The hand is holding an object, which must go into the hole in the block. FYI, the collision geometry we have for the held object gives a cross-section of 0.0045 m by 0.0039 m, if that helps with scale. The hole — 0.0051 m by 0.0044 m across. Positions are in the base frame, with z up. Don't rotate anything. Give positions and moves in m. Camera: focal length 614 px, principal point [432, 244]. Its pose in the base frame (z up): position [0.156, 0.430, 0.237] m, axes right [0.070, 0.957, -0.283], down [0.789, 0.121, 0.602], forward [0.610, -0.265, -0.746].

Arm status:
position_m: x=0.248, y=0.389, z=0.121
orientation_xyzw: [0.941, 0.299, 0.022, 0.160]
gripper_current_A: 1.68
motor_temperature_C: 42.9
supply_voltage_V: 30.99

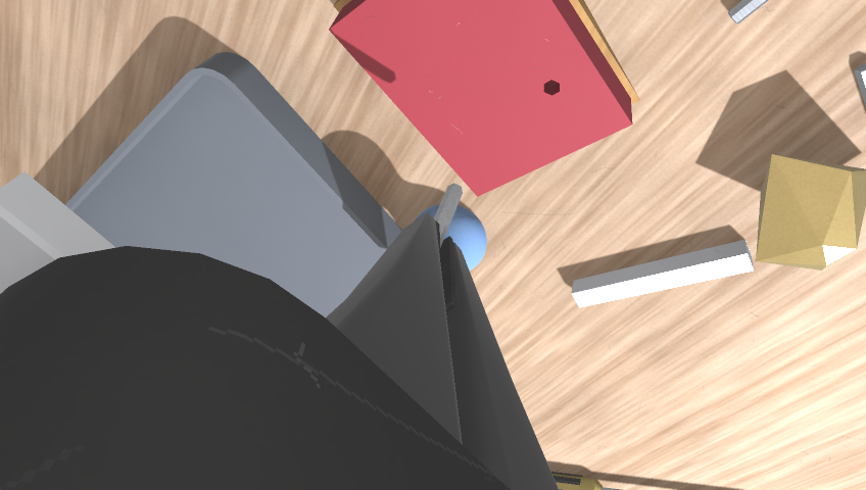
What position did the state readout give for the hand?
x=0.248, y=0.389, z=0.121

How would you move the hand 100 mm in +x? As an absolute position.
x=0.348, y=0.389, z=0.121
